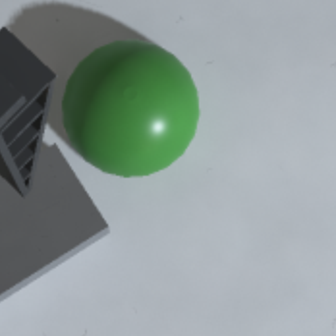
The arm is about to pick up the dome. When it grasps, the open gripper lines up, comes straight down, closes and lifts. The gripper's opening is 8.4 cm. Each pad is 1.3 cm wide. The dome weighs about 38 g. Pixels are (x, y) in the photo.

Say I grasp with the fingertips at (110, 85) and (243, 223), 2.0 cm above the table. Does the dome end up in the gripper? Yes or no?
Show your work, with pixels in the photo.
Way in: a finger hits the dome at (111, 79).
Answer: No
